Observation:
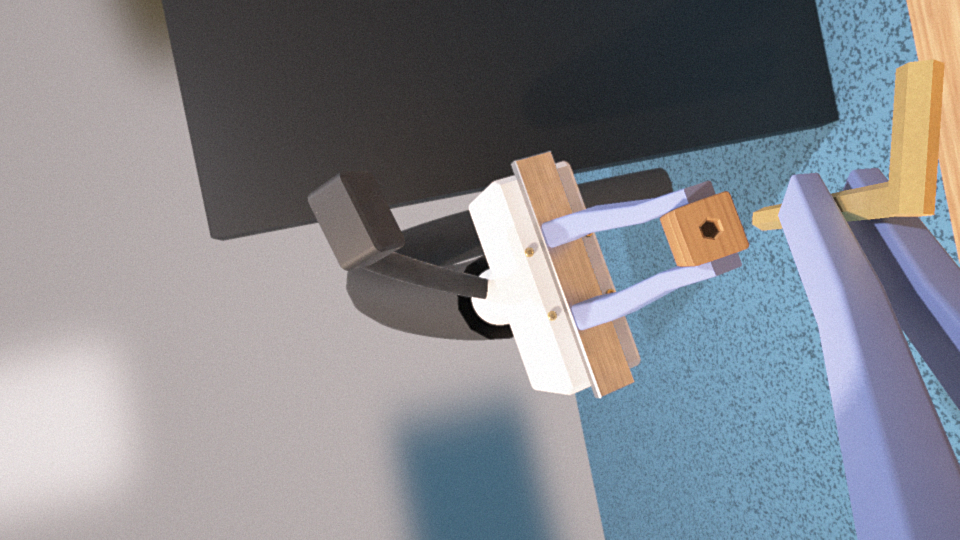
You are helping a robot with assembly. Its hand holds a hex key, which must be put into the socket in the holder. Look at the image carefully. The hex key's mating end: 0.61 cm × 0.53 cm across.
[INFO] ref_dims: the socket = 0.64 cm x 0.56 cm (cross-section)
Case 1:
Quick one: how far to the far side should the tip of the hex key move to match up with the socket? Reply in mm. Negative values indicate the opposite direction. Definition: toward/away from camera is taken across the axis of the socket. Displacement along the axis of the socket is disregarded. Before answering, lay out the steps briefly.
Tip at [762, 219], socket at [711, 228]
Gap along the axis ≈ 33.6 mm
Pushed straight in, it lands at [723, 228]
Its miss has a component of 12.0 px to the far side
Scale that way ≈ 3.24 px/mm
Offset = 12.0 / 3.24 = 3.7 mm
Final answer: -3.7
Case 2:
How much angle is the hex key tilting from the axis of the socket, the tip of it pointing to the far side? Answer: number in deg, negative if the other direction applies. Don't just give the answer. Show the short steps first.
If it were straight, the hex key would be seen about 20° from end-on
It's seen about 21° from end-on
Its back end leans 21 - 20 = 1° to the far side, so its tip points to the near side
Final answer: -1
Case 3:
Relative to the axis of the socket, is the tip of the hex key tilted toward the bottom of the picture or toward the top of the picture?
Up
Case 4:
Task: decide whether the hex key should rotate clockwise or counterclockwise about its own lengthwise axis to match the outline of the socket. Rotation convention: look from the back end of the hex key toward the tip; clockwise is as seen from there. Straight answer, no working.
Counterclockwise
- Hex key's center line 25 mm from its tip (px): [808, 211]
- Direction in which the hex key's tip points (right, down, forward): [0.09, -0.03, 1.00]
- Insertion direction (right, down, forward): [0.12, 0.00, 0.99]
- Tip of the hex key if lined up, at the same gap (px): [747, 219]
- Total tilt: 2°
